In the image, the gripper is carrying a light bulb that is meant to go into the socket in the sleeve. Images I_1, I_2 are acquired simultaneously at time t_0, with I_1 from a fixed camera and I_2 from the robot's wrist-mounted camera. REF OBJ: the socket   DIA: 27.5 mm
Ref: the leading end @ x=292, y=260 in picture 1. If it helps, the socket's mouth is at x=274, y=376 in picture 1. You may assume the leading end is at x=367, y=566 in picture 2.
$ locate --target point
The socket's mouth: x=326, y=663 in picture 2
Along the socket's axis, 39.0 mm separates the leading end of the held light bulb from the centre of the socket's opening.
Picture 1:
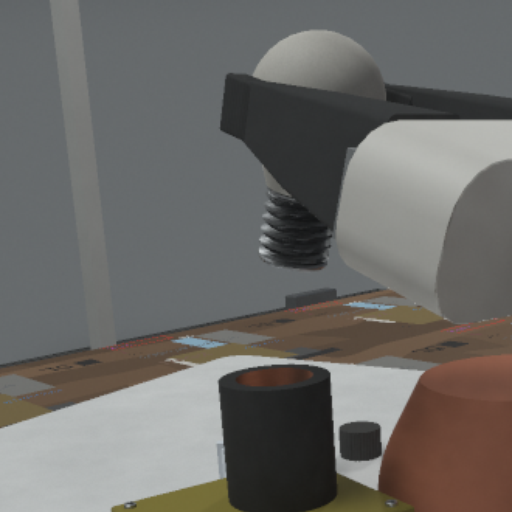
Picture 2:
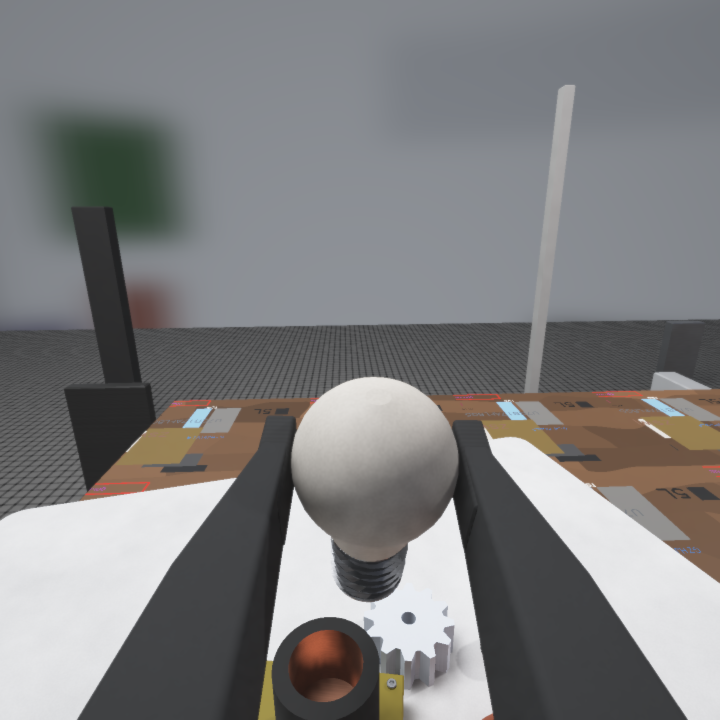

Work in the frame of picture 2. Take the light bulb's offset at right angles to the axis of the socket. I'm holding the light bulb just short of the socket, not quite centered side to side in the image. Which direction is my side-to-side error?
Rightward.

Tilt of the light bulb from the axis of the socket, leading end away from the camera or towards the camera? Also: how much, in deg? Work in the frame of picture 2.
18° away

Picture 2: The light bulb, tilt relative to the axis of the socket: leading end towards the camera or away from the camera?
Away

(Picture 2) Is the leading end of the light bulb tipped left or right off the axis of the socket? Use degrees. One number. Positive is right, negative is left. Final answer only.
-1

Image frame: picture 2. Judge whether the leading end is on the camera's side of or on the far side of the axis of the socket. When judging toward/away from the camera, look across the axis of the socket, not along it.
Far side
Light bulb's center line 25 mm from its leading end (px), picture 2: x=370, y=524
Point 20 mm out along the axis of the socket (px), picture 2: x=324, y=621
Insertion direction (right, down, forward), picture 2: [0.01, 0.95, 0.30]
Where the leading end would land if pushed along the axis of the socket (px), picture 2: x=367, y=650
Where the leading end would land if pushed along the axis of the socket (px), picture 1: x=299, y=366

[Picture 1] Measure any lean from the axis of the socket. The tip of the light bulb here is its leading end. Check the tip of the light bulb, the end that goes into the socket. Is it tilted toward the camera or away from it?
Away from it

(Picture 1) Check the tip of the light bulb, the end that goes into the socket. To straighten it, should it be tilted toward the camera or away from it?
Toward the camera
